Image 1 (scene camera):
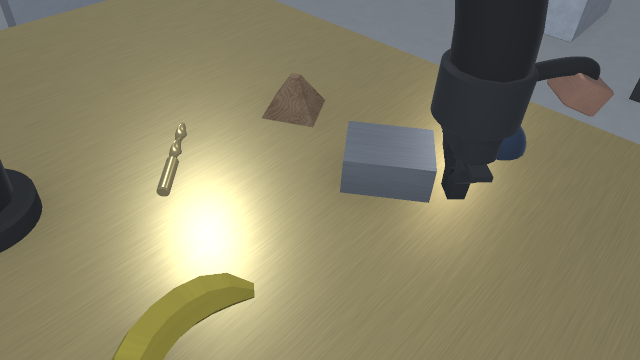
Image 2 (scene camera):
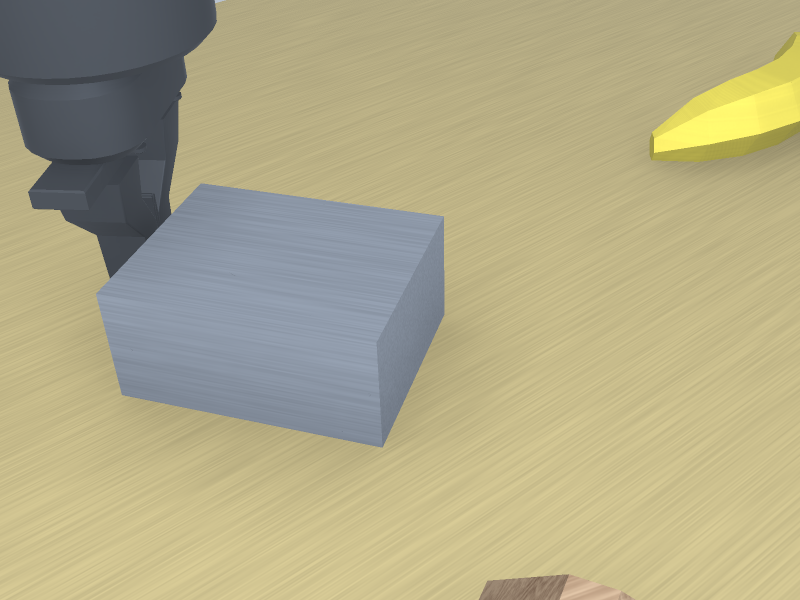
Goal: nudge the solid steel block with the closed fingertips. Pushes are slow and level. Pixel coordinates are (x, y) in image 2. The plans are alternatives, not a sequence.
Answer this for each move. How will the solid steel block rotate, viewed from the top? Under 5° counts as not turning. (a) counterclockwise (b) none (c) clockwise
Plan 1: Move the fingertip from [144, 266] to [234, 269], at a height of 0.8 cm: c
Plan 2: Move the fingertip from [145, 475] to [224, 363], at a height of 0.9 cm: c
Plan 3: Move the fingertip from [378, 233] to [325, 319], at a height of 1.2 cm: c
